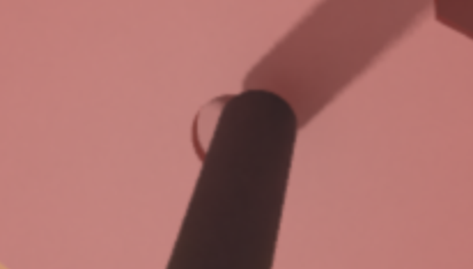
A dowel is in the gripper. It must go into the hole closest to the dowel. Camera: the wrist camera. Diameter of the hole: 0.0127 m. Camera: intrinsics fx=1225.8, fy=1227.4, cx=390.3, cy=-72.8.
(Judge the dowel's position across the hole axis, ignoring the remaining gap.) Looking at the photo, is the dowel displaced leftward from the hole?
No
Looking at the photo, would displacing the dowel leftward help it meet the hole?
Yes
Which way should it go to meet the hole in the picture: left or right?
Left
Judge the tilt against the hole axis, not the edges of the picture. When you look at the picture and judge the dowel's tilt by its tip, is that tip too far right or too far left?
The tip is too far left.
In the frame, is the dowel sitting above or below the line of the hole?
Above
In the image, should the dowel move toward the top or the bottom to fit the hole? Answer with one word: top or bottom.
bottom
